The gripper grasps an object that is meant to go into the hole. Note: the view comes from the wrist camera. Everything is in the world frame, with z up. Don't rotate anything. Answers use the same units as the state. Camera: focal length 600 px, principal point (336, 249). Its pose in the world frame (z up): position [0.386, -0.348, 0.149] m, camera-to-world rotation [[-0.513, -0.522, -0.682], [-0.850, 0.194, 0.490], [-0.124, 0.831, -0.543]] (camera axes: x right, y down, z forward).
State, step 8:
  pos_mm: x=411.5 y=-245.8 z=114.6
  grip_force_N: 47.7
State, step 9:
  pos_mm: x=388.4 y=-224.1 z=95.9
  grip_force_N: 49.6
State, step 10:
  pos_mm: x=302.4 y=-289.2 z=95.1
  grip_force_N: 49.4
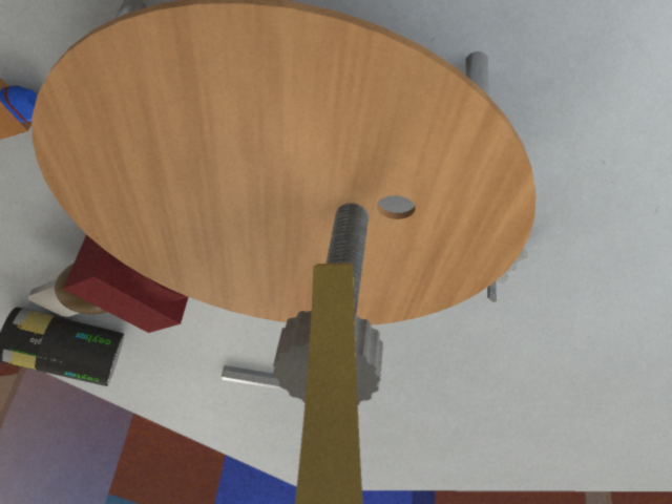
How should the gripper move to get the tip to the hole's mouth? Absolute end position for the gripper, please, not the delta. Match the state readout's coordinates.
x=297.9 y=-298.1 z=92.1
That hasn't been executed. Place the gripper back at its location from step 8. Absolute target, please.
x=411.5 y=-245.8 z=114.6
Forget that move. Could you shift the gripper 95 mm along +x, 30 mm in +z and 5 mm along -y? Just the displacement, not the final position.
x=95.0 y=-5.0 z=30.0
